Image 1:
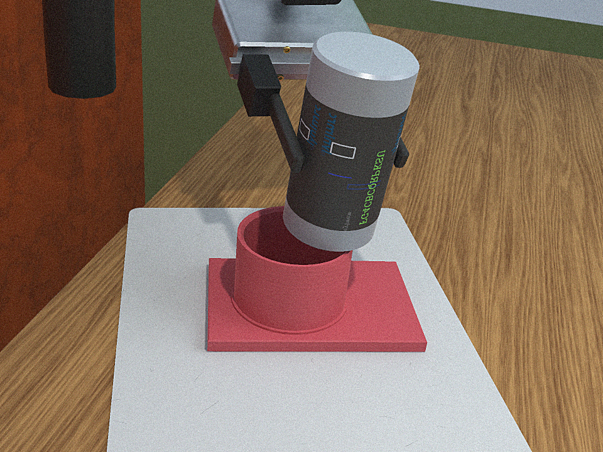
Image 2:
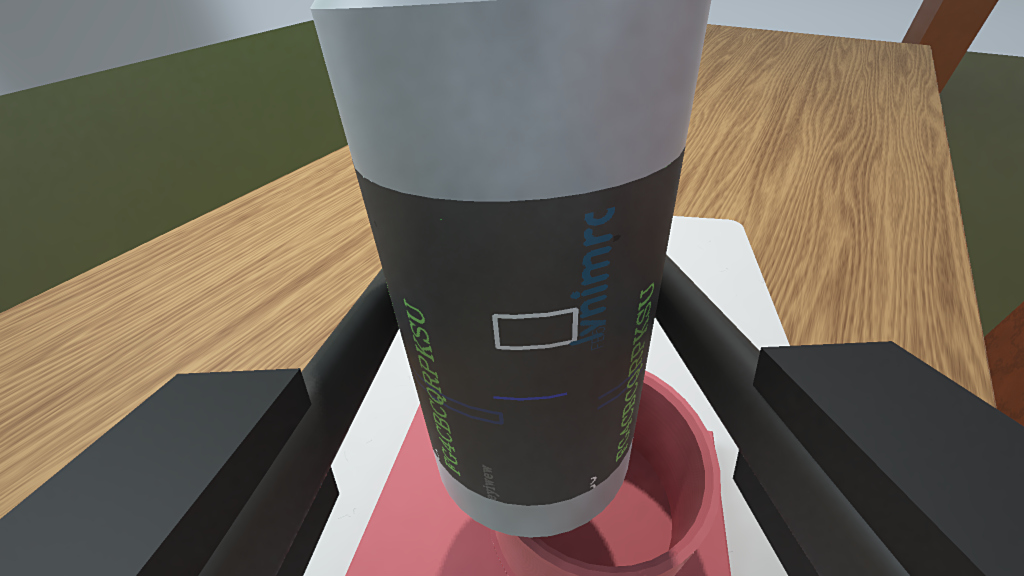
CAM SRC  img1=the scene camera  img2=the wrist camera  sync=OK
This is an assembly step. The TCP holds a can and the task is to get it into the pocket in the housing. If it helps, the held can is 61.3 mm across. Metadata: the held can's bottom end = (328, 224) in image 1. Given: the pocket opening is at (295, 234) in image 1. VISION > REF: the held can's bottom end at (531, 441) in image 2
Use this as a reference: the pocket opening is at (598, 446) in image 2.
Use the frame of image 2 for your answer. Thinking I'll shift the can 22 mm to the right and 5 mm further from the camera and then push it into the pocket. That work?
Not yet. Tilt the can's top 3.1° to the right and 6.9° nearer to the camera, pivoting on its lower end. Then make that move, and push it straight in.
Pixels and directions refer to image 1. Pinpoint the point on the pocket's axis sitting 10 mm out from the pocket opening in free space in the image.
(297, 221)
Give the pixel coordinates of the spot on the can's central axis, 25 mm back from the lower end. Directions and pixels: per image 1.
(335, 193)
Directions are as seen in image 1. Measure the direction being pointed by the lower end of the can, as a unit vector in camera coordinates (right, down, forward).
[-0.16, 0.79, 0.59]
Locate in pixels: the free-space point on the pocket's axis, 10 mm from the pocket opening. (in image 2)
(602, 431)
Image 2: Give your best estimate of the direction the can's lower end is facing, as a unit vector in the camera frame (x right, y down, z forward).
[0.05, 0.81, 0.58]
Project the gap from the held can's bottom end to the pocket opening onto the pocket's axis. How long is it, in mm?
5 mm
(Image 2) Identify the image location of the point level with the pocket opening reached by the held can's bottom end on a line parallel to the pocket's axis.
(531, 449)
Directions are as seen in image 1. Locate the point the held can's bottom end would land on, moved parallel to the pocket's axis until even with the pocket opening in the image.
(327, 231)
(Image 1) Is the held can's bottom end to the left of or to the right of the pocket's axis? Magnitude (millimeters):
20 mm right
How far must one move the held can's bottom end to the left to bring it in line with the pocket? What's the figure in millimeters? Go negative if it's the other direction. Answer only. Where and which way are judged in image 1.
20
